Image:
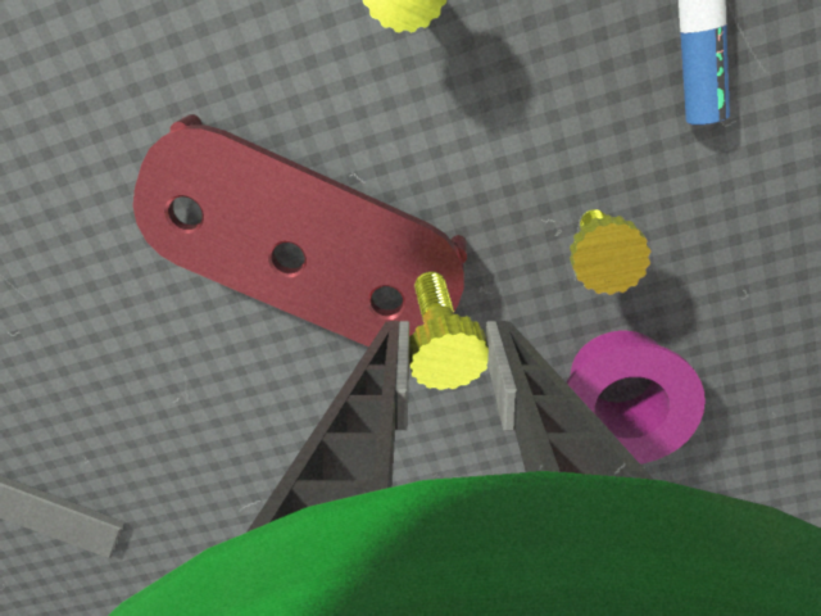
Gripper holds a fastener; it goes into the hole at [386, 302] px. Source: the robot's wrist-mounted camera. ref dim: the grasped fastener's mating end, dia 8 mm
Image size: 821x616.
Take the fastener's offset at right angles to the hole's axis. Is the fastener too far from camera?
No
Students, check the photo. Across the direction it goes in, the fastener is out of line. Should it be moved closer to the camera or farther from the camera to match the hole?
Farther
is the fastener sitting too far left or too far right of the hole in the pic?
too far right
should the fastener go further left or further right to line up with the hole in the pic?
further left
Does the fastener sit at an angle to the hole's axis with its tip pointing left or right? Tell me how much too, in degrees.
left, 16°
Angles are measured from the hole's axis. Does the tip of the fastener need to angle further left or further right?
Further right
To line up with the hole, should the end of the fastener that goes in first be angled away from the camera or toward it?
away
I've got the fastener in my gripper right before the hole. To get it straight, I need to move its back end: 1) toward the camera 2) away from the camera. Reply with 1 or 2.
1
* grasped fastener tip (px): [429, 282]
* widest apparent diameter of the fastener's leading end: 29 px
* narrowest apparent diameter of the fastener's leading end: 22 px
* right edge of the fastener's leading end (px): [443, 282]
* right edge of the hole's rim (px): [402, 305]
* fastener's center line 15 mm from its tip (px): [440, 322]
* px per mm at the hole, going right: 3.6
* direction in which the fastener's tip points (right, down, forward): [-0.16, -0.67, 0.72]
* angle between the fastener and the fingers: 27°
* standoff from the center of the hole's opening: 9.2 mm
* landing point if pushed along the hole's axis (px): [430, 269]
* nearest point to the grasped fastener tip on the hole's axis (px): [383, 317]
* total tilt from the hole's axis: 22°
